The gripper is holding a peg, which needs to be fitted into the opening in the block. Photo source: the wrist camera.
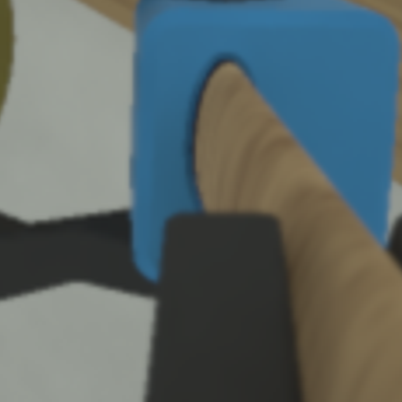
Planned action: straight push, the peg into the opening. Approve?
Yes. It's lined up and straight, so guide it straight in.
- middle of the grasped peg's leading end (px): (225,143)
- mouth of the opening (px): (222,140)
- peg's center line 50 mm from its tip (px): (328,358)
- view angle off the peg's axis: 14 degrees
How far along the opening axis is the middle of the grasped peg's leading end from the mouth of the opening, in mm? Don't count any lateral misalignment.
Hard to tell when looking along the axis: probably 0 to 11 mm. A side view would help.
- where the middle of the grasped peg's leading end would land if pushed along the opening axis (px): (223,140)
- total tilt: 0 degrees
